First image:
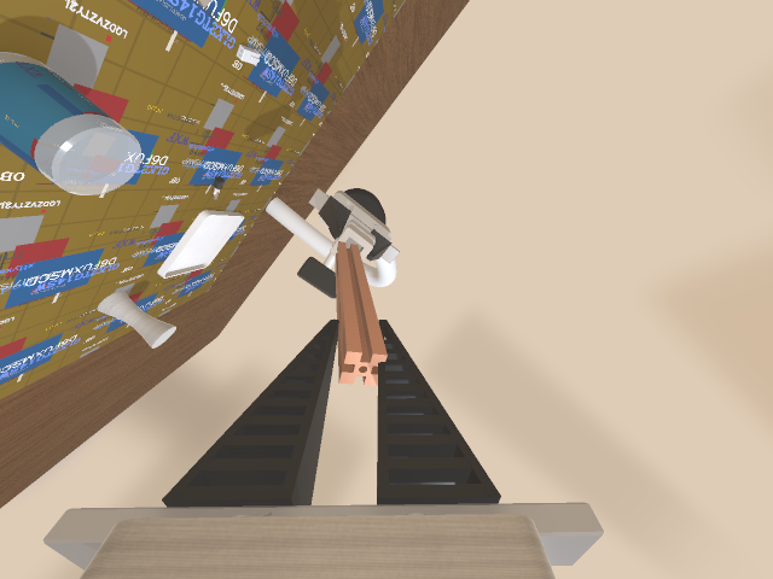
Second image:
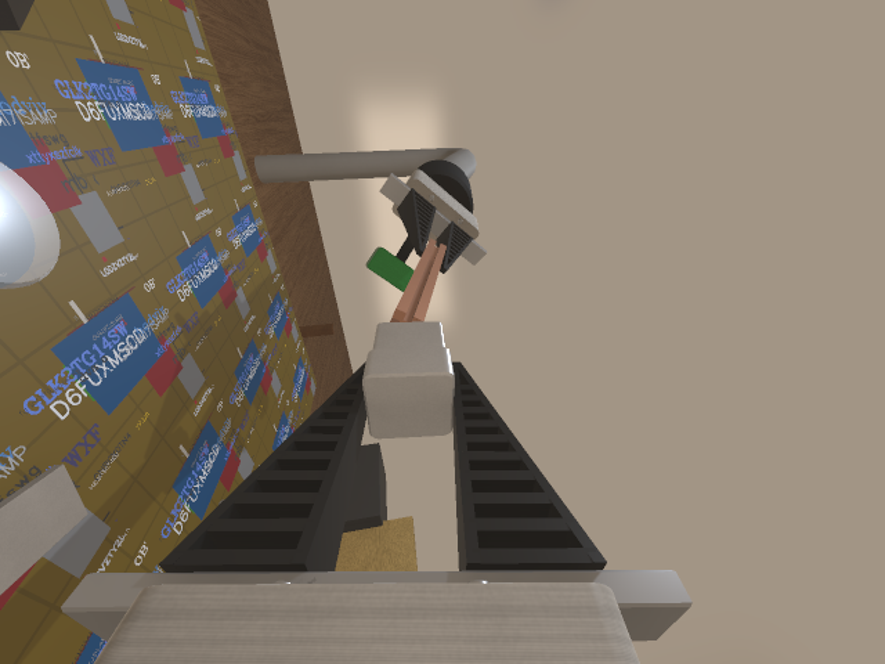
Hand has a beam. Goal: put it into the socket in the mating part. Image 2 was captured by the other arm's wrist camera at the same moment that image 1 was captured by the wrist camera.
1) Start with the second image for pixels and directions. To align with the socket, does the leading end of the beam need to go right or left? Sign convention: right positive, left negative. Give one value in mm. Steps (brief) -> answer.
Leading end at (404, 326), socket at (410, 348)
Gap along the axis ≈ 20.1 mm
Pushed straight in, it lands at (403, 349)
Its miss has a component of 7.1 px left
Scale that way ≈ 2.27 px/mm
Offset = 7.1 / 2.27 = 3.1 mm
Answer: +3.1

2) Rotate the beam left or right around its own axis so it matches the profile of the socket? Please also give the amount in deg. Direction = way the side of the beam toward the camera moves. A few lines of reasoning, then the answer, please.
Across its leading end, its midline runs from (390, 320) to (417, 333)
Matched to the socket, that would run from (389, 325) to (419, 327)
So it's rolled about 25° right
Answer: 25° left

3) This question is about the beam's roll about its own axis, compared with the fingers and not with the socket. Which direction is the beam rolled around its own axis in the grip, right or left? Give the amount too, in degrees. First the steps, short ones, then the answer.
Across its leading end, its midline runs from (390, 320) to (417, 333)
Square in the fingers, that would run from (391, 317) to (416, 335)
So it's rolled about 13° left
Answer: 13° left
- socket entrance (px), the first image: (351, 249)
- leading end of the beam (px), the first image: (346, 252)
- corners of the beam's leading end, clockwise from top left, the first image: (338, 241), (357, 244), (353, 262), (334, 259)
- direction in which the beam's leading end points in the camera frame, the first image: [-0.17, -0.45, 0.88]
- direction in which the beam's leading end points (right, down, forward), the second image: [-0.10, 0.51, -0.86]
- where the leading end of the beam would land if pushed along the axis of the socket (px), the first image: (348, 246)

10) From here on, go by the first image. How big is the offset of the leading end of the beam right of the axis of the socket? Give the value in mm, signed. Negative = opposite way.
-2.0

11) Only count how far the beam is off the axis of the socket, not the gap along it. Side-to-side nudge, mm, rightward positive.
2.0 mm
